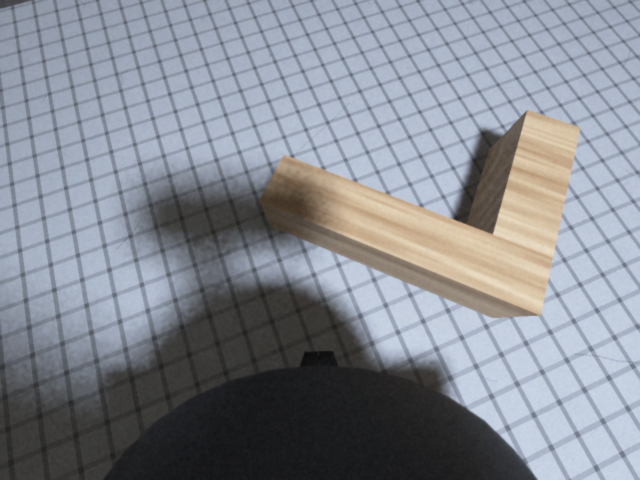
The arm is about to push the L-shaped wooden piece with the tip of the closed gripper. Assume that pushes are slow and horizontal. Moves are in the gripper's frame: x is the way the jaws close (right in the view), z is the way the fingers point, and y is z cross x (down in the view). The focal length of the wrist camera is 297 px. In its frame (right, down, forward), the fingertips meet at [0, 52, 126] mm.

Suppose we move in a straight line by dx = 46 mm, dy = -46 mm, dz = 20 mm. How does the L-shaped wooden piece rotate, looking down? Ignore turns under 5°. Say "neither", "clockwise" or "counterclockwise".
neither

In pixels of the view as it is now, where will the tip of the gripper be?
[415, 247]

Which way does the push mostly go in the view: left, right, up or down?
up

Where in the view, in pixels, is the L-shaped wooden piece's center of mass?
[438, 223]

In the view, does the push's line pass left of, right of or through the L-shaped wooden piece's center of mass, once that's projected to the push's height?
Through it
